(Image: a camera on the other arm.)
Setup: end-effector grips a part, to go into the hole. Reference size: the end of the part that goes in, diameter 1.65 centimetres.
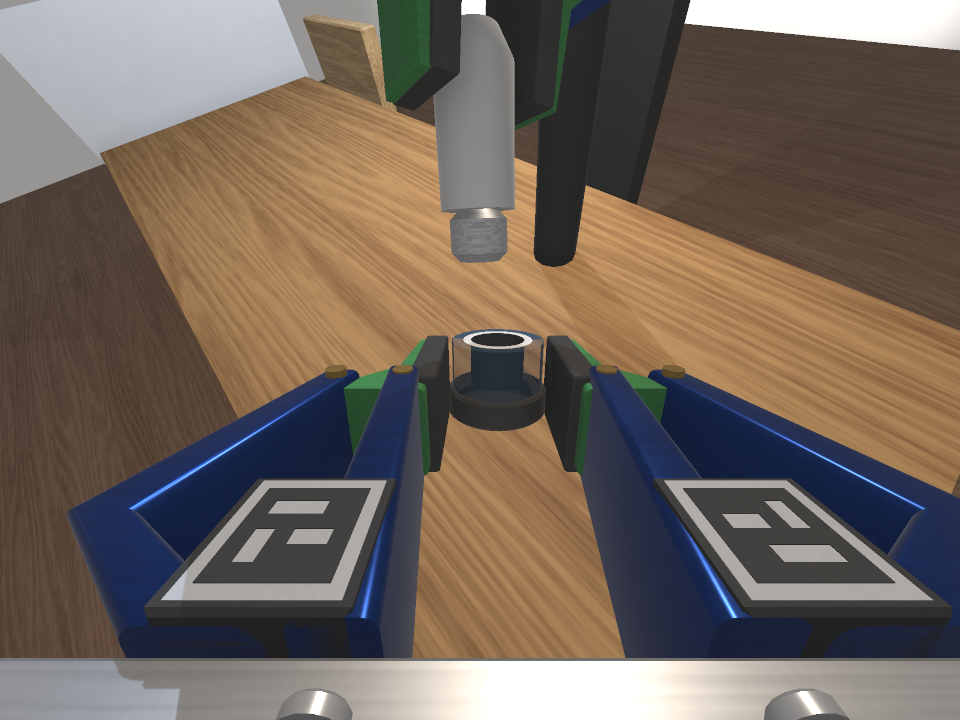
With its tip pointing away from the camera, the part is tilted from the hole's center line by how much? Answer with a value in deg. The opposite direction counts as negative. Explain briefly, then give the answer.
Tip at (479, 261)
50 mm back along its center line: (472, 55)
If it were straight, that would be at (479, 57)
The difference has a component of 2.6 px nearer to the camera
At about 2.0 px/mm, that's 2.6 / 2.0 = 1.3 mm
Its rear end leans asin(1.3 / 50) = 1° that way, so its tip points further from the camera
Final answer: 1
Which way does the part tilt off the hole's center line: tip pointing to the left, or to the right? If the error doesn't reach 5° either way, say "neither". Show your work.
Tip at (479, 261)
50 mm back along its center line: (472, 55)
If it were straight, that would be at (479, 57)
The difference has a component of 7.3 px to the left
At about 3.95 px/mm, that's 7.3 / 3.95 = 1.8 mm
Its rear end leans asin(1.8 / 50) = 2° that way, so its tip points to the right
Final answer: neither
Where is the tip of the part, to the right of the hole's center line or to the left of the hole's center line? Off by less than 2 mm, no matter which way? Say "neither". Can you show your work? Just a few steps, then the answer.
Tip at (479, 261), hole at (497, 339)
Gap along the axis ≈ 23.6 mm
Pushed straight in, it lands at (479, 337)
Its miss has a component of 17.8 px to the left
Scale that way ≈ 3.17 px/mm
Offset = 17.8 / 3.17 = 5.6 mm
Final answer: Left
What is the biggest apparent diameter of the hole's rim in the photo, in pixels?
53
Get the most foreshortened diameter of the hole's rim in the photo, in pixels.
14
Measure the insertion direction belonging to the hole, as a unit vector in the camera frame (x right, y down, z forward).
[0.00, 0.95, 0.31]
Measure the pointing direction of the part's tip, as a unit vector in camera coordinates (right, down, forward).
[0.04, 0.94, 0.33]
